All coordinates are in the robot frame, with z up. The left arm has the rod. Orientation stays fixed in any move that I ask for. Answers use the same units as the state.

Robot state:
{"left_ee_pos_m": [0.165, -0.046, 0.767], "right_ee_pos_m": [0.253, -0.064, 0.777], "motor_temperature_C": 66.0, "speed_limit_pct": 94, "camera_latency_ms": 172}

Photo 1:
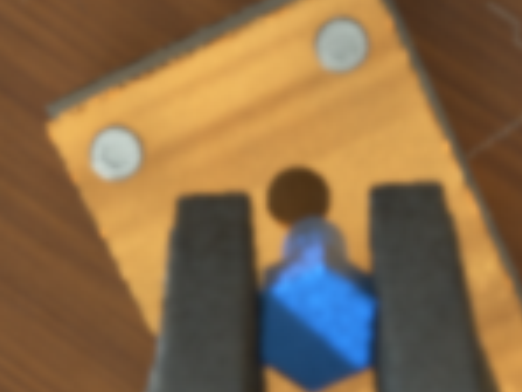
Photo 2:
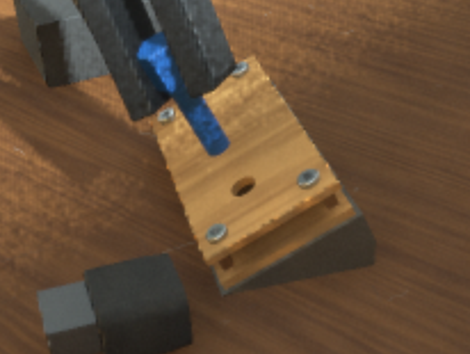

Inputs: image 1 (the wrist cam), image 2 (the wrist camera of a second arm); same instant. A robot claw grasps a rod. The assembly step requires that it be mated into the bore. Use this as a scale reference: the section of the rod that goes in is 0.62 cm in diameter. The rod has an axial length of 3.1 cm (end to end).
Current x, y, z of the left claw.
[0.165, -0.046, 0.767]
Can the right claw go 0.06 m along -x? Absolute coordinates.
[0.193, -0.064, 0.777]
